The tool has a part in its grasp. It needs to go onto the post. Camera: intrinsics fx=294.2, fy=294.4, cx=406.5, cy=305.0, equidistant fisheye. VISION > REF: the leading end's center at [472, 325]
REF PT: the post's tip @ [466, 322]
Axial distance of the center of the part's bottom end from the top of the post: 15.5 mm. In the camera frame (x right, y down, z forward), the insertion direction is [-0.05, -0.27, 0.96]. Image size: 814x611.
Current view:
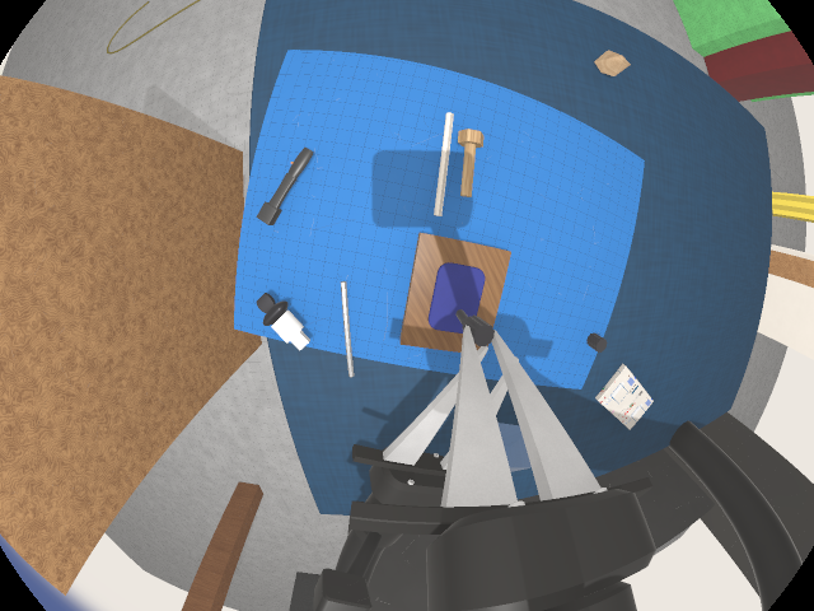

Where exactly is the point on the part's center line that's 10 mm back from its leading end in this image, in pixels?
[479, 331]
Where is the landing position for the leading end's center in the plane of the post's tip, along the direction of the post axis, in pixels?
[466, 318]
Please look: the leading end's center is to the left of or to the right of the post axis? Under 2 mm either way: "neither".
neither
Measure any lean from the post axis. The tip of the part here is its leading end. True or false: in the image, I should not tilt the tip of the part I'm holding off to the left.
True
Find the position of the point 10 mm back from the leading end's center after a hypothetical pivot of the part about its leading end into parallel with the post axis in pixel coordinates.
[476, 331]
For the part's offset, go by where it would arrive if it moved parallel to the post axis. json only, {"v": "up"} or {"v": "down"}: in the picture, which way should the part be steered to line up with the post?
{"v": "down"}
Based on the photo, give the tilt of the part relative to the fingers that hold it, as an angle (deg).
19
